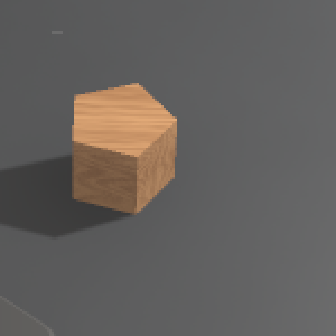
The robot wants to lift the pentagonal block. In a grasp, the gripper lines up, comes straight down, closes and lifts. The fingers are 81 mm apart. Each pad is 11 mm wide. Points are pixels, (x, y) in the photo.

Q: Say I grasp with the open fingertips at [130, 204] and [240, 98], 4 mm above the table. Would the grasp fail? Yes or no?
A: Yes
